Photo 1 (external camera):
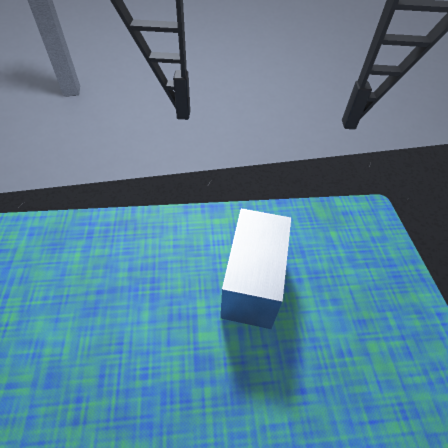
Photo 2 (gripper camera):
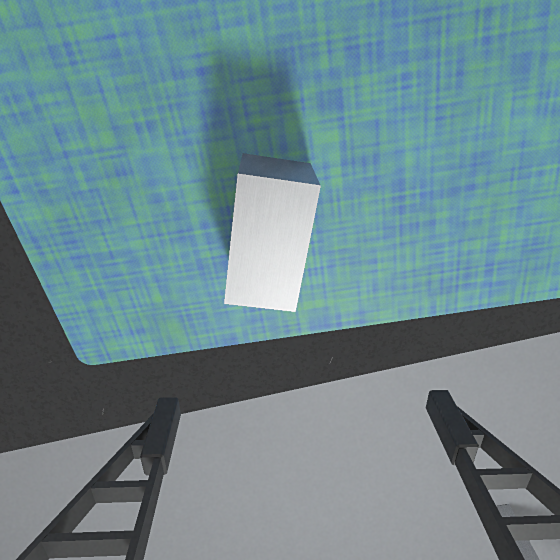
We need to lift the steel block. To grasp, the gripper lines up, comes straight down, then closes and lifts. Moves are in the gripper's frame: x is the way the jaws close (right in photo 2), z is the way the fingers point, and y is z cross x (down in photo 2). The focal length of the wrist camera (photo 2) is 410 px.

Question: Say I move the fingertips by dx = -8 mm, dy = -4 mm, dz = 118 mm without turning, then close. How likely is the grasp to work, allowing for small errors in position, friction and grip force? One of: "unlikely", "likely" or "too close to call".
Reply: too close to call

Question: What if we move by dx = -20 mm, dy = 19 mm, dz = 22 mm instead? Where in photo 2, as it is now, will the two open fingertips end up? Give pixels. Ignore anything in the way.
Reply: [142, 400] and [345, 394]

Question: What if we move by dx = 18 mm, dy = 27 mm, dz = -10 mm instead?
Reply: [240, 491] and [479, 483]
